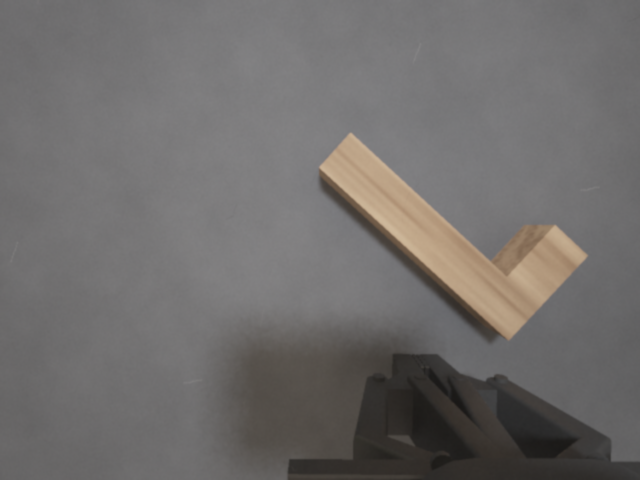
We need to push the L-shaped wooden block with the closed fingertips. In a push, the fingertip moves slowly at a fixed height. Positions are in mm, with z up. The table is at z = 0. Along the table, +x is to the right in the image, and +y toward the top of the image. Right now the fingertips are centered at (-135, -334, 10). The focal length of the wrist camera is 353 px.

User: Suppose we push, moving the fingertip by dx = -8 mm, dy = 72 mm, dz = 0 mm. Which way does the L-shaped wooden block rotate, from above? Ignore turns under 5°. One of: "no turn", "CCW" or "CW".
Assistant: CW
